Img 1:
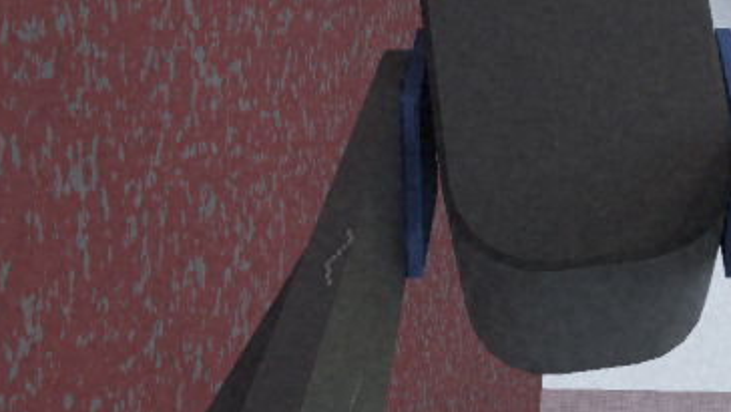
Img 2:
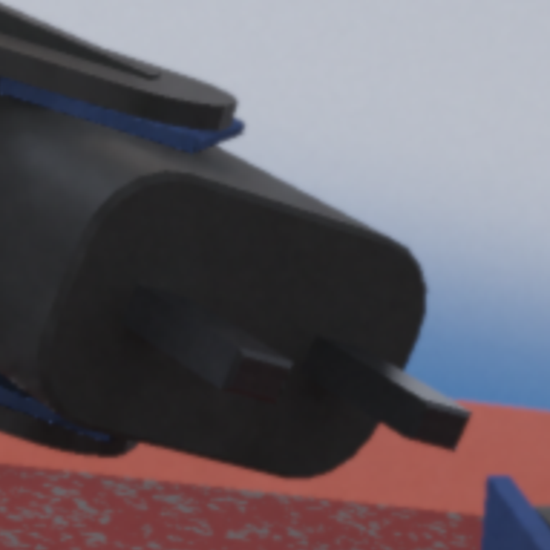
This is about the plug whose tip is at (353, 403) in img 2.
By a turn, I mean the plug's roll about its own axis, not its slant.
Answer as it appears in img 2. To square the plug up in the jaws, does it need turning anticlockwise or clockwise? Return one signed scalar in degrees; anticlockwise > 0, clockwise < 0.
7.8
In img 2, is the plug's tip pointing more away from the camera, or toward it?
Toward
